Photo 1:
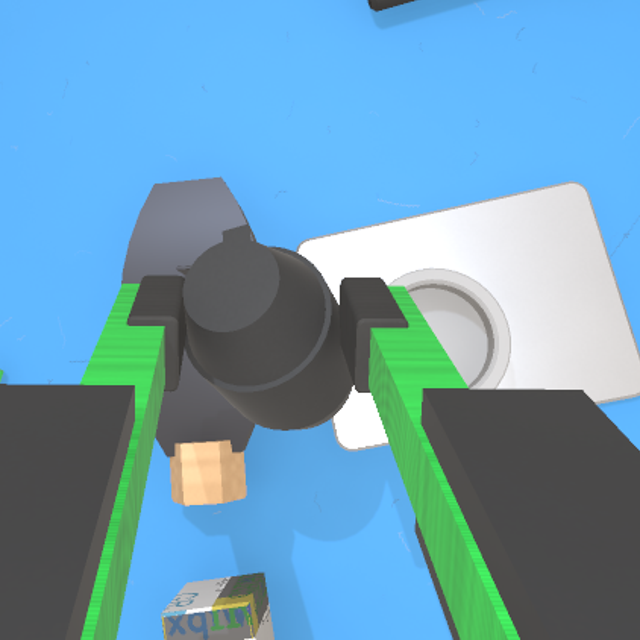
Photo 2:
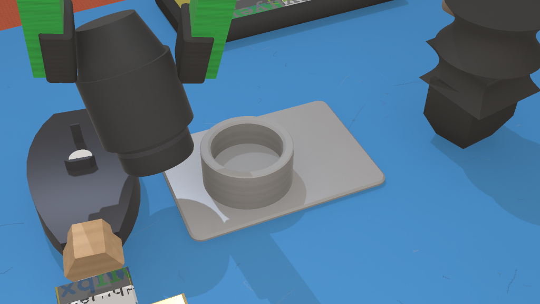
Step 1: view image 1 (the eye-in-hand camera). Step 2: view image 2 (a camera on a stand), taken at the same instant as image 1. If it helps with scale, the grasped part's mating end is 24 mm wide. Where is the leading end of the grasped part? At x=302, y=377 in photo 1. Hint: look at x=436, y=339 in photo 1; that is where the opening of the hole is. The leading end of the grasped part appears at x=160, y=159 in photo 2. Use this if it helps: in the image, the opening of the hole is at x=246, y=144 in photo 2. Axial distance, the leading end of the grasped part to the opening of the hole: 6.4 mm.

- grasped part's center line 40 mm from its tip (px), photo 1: x=243, y=300
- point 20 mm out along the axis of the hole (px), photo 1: x=445, y=334
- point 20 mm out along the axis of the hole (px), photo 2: x=245, y=98
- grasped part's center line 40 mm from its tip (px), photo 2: x=113, y=42
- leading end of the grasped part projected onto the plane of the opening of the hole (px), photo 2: x=162, y=173
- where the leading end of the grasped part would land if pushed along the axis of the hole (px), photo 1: x=304, y=377
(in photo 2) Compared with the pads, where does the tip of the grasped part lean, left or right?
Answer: right
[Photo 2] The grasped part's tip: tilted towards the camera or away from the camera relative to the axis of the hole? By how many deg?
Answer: towards, 19.7°
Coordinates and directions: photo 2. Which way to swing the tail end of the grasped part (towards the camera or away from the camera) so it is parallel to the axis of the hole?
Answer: towards
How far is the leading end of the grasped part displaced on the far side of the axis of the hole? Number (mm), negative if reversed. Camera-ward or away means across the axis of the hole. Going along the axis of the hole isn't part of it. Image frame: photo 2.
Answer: -10.6
